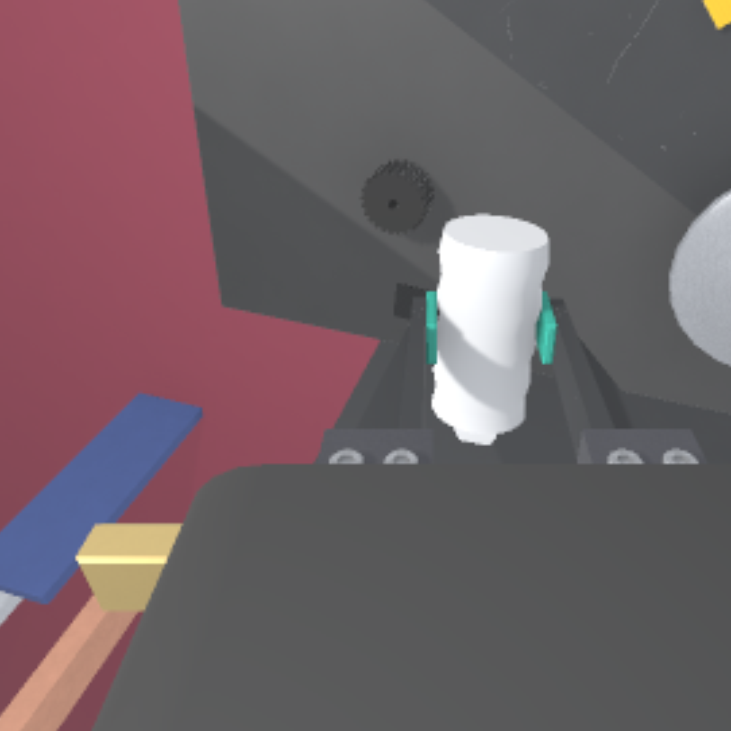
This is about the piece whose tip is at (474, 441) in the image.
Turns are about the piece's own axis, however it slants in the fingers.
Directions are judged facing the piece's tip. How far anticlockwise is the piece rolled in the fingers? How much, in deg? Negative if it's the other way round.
+13
